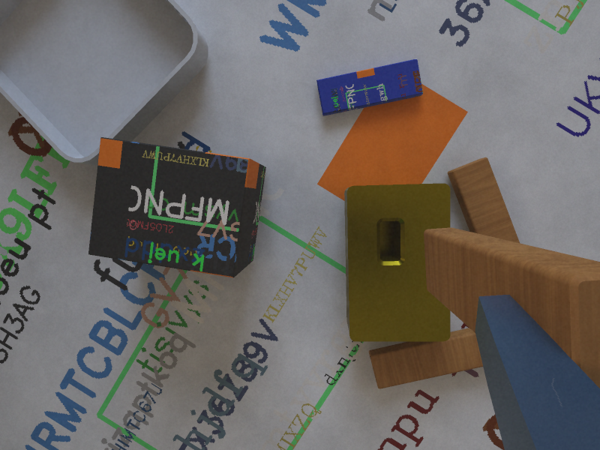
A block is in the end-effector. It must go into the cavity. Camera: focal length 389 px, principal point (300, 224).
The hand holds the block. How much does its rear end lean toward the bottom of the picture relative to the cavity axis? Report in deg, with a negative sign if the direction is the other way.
0.0

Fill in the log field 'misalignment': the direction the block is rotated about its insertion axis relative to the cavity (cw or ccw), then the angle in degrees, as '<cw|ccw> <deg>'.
ccw 2.8

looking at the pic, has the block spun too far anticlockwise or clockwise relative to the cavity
anticlockwise
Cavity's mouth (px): (390, 241)
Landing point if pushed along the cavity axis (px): (396, 236)
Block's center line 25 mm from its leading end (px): (466, 273)
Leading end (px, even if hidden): (440, 259)

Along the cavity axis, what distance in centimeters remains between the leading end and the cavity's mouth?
Hard to tell when looking along the axis: roughly 7.10 to 9.50 cm. A look from the side would help.

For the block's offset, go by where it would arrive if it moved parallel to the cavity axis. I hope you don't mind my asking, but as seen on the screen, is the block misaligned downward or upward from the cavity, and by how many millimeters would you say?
Upward, 3.0 mm
